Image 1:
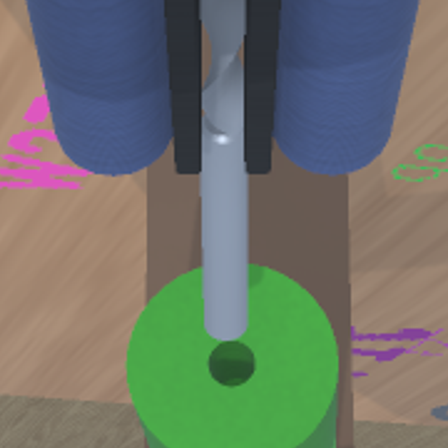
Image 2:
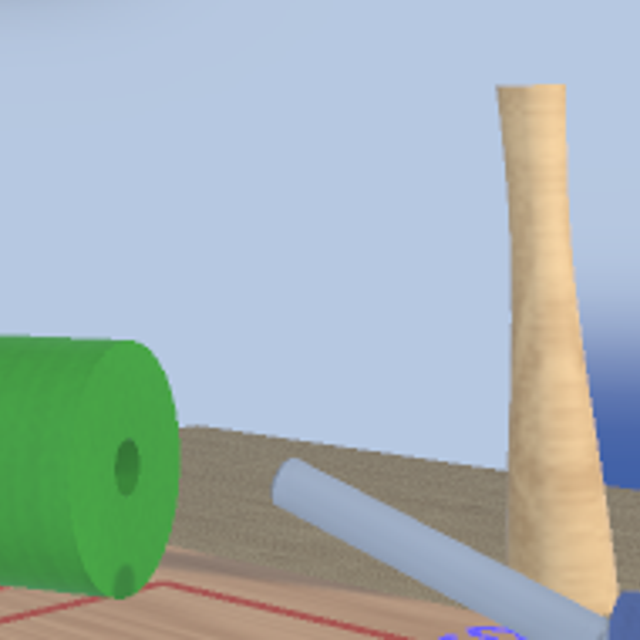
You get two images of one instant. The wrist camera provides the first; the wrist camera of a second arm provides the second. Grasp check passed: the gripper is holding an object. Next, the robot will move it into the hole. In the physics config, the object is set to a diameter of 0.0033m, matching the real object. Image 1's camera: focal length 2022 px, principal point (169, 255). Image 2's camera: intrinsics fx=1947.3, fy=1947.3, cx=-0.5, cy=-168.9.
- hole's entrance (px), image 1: (231, 363)
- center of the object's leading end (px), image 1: (225, 325)
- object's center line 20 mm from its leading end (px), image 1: (224, 149)
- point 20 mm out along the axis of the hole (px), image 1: (220, 293)
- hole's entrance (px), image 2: (127, 467)
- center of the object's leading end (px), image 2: (280, 478)
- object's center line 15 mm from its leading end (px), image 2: (486, 586)
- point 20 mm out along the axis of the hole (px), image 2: (401, 488)
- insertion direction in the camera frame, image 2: [-0.86, 0.09, 0.50]
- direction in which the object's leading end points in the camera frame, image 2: [-0.79, -0.28, 0.55]
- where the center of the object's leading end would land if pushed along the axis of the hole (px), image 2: (127, 466)
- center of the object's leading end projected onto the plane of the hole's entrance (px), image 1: (232, 364)
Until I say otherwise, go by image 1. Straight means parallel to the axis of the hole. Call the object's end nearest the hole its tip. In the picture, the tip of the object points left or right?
left
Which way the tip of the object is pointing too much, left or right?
It points too much to the left.
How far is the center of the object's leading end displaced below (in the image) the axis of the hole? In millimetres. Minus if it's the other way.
0.1
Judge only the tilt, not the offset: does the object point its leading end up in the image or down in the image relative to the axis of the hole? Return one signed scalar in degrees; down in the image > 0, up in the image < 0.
22
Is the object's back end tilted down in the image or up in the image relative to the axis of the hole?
up
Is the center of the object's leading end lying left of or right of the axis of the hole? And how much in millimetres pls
0.0 mm
